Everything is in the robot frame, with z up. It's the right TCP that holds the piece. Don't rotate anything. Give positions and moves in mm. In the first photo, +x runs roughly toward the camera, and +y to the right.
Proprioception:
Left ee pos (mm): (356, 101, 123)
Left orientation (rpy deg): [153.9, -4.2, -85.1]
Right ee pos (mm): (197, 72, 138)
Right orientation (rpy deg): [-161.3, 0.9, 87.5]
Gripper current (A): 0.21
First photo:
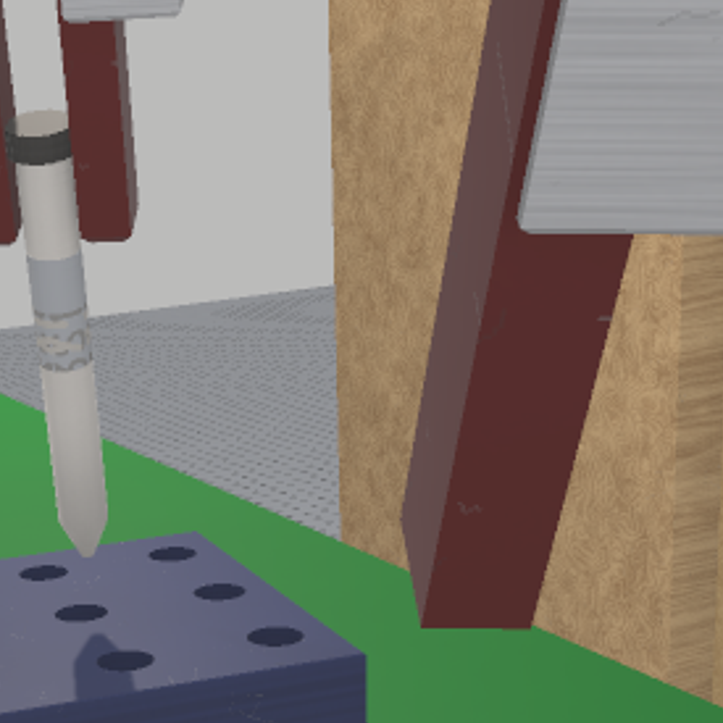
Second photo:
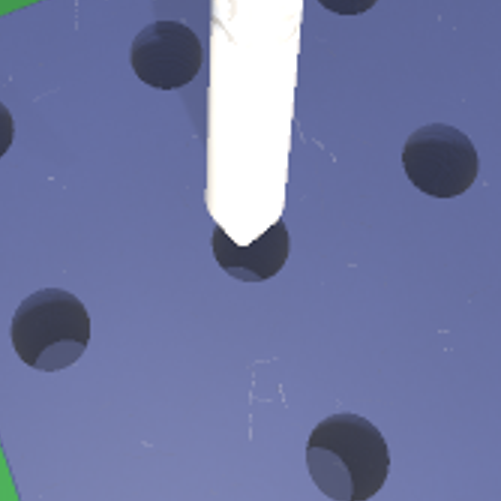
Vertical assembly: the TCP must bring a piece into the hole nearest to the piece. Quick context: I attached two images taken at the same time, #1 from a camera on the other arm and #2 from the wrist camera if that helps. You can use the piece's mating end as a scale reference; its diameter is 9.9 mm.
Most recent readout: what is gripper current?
0.21 A
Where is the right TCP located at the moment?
(197, 72, 138)
